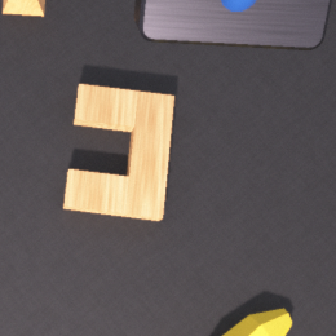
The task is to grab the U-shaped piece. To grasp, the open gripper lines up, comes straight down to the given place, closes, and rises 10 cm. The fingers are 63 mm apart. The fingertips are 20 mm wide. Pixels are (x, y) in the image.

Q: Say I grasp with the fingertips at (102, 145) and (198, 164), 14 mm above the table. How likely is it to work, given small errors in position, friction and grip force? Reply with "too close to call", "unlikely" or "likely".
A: too close to call
